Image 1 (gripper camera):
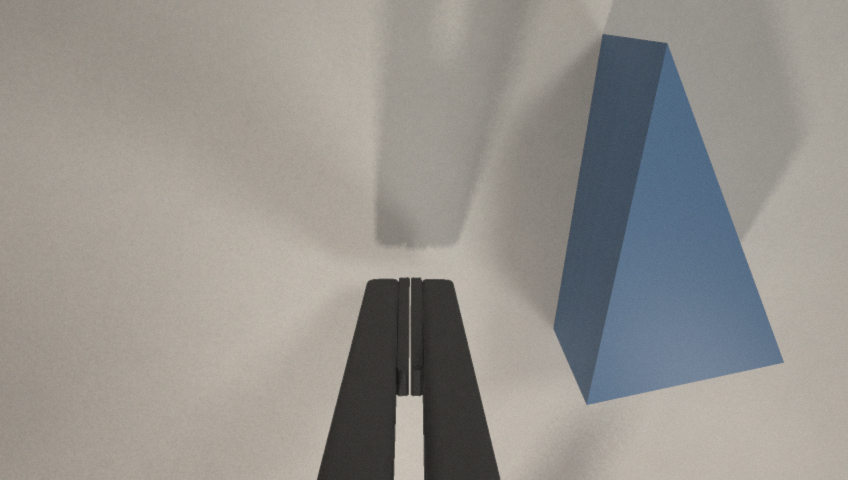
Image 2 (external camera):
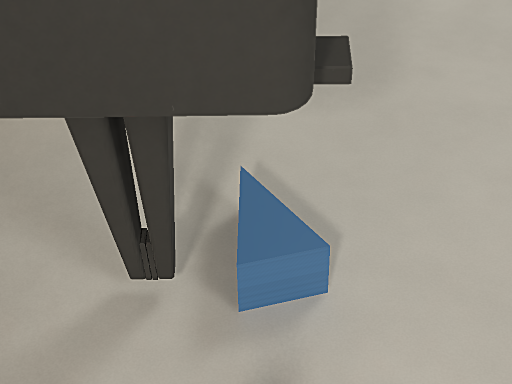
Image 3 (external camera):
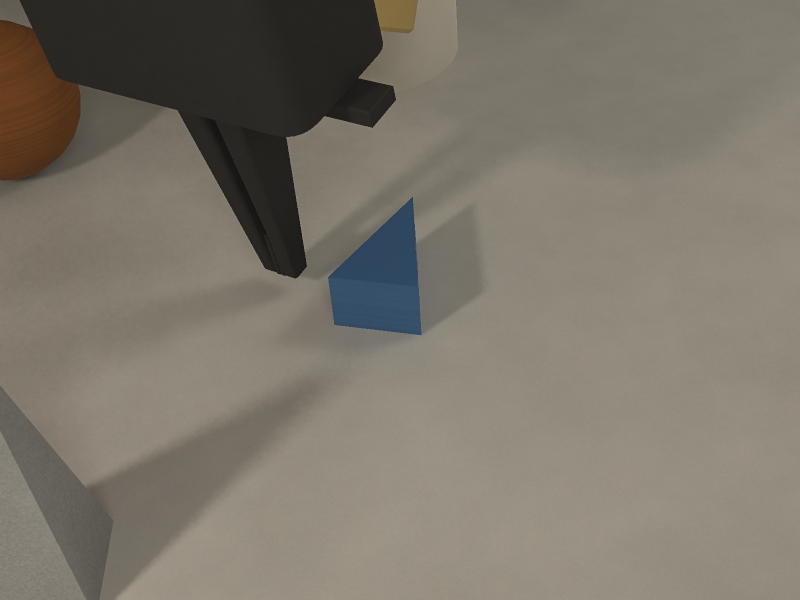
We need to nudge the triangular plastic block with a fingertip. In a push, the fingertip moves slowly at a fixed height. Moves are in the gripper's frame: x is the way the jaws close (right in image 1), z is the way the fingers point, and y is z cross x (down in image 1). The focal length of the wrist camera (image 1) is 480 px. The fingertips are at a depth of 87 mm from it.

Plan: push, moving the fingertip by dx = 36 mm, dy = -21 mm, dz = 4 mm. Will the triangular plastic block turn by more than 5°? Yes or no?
Yes

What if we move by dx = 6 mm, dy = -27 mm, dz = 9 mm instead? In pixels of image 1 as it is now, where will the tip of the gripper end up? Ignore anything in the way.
[445, 130]

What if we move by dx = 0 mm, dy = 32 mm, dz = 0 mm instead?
[409, 396]

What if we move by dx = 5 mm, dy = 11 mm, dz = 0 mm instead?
[436, 331]

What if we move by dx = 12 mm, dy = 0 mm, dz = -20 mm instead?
[493, 381]

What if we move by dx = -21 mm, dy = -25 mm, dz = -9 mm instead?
[252, 197]
